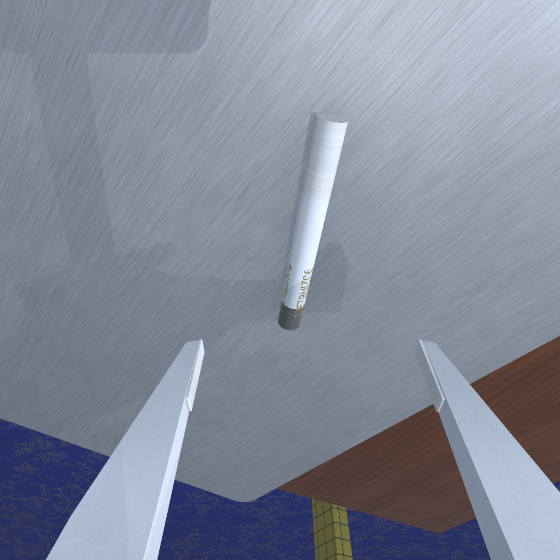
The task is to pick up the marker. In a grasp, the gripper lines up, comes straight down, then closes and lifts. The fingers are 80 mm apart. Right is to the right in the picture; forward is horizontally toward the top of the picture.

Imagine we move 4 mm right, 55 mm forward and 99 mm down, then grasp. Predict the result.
It's held firmly, and lifts cleanly.
